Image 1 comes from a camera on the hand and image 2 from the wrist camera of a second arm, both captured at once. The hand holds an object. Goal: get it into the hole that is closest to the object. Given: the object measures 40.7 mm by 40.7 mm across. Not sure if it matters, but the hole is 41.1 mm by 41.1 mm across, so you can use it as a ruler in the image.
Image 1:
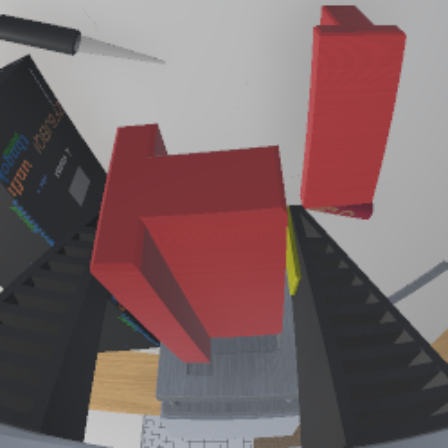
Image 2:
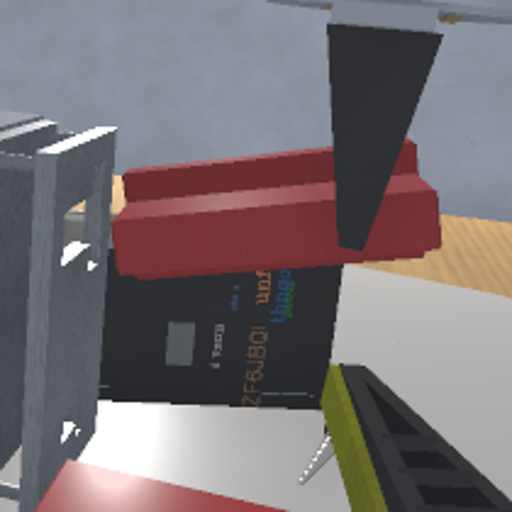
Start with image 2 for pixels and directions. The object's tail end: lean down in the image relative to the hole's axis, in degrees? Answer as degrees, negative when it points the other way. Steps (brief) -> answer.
Tip at [123, 233]
50 mm back along its center line: [264, 220]
If it were straight, that would be at [264, 255]
The difference has a component of 34.4 px up in the image
At about 2.92 px/mm, that's 34.4 / 2.92 = 11.8 mm
Its tail end leans asin(11.8 / 50) = 14° that way, so its tip points down in the image
So: -14
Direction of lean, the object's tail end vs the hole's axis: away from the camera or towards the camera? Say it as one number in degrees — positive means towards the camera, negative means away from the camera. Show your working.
If it were straight, the object would be seen about 75° from end-on
It's seen about 78° from end-on
Its tail end leans 78 - 75 = 3° away from the camera, so its tip points towards the camera
So: -3
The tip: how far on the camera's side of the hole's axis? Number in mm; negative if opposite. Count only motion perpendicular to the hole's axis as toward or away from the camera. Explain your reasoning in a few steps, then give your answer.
Image 2: tip at [123, 233], hole at [84, 226]
Image 1: tip at [232, 317], hole at [234, 333]
Let g be the gap along the axis, d the offset away from image 2's camera, and s the offset downward in image 2
s ≈ 0.5 mm
In image 2 it looks 14.4 mm out along the axis: 0.95 g + 0.3 d = 14.4
In image 1 it looks -0.8 mm across the axis (right is positive): -0.97 d + 0.24 s = -0.8
Solving: g = 14.9 mm, d = 0.9 mm
So: -0.9
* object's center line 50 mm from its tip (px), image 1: [218, 274]
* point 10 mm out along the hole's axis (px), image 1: [234, 323]
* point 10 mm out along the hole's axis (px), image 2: [110, 230]
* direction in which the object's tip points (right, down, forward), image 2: [-0.97, 0.11, 0.23]
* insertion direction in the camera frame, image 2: [-0.95, -0.12, 0.30]
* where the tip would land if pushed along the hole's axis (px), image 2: [84, 227]
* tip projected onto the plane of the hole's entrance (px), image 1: [232, 332]
